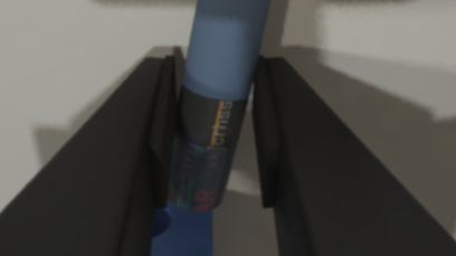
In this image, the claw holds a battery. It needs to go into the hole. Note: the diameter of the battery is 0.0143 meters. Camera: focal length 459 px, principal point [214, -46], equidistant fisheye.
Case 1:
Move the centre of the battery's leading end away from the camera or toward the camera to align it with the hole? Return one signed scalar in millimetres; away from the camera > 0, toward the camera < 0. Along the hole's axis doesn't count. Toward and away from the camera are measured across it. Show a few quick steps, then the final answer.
Tip at [192, 193], hole at [139, 216]
Gap along the axis ≈ 7.4 mm
Pushed straight in, it lands at [190, 216]
Its miss has a component of 4.1 px away from the camera
Scale that way ≈ 2.83 px/mm
Offset = 4.1 / 2.83 = 1.4 mm
Answer: -1.4
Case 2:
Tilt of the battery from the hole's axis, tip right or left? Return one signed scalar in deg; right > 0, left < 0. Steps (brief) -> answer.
Tip at [192, 193]
30 mm back along its center line: [218, 74]
If it were straight, that would be at [204, 78]
The difference has a component of 15.3 px right
At about 4.98 px/mm, that's 15.3 / 4.98 = 3.1 mm
Its rear end leans asin(3.1 / 30) = 6° that way, so its tip points left
Answer: -6
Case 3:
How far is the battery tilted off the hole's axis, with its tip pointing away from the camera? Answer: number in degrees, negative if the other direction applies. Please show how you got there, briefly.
Tip at [192, 193]
30 mm back along its center line: [218, 74]
If it were straight, that would be at [204, 78]
The difference has a component of 7.0 px away from the camera
At about 2.19 px/mm, that's 7.0 / 2.19 = 3.2 mm
Its rear end leans asin(3.2 / 30) = 6° that way, so its tip points toward the camera
Answer: -6
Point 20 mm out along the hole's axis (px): [141, 149]
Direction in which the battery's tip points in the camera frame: [-0.19, 0.98, 0.07]
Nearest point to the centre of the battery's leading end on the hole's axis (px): [140, 193]
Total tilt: 9 degrees
